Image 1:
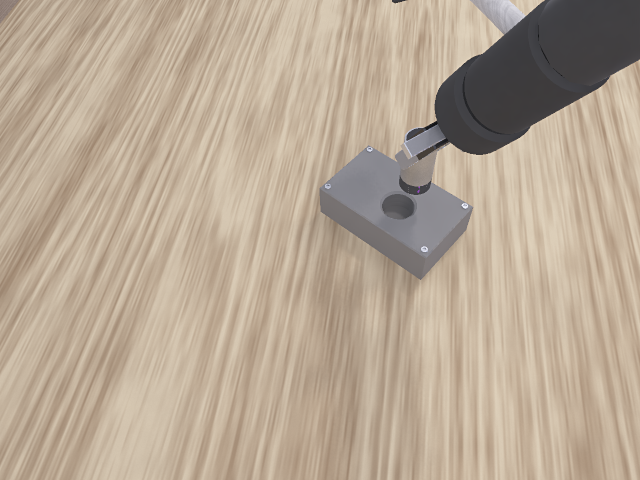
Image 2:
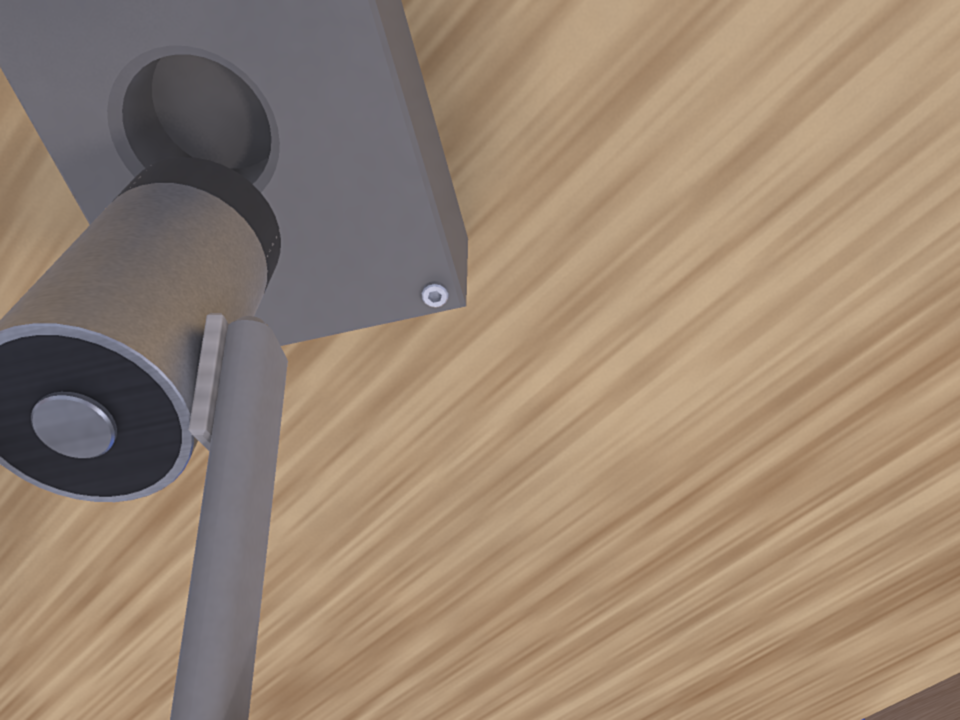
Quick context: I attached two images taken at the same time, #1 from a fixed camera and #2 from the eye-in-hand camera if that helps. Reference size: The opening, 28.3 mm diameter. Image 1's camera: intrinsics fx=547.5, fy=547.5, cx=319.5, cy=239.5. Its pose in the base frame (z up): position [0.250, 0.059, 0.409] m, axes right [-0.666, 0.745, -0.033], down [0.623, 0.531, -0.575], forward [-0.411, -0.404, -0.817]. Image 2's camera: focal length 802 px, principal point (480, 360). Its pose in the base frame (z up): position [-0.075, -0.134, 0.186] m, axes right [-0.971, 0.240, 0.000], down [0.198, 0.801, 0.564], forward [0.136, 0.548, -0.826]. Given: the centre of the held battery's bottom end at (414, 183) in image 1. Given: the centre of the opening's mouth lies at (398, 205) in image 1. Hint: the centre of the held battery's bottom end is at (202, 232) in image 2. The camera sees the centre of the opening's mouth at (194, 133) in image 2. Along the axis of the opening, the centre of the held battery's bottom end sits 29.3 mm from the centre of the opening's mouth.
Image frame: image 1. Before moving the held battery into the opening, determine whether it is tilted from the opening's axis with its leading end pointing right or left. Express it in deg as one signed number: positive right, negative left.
0
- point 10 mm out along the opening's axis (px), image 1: (399, 197)
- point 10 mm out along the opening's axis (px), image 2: (178, 152)
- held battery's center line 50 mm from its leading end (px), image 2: (76, 422)
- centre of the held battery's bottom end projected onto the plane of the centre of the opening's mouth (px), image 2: (245, 167)
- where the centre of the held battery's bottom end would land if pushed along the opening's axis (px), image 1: (411, 205)
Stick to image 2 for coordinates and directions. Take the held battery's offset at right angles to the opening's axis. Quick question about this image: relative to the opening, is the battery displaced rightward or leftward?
It's displaced rightward.
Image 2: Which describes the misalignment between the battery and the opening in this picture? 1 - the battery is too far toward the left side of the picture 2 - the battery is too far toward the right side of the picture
2
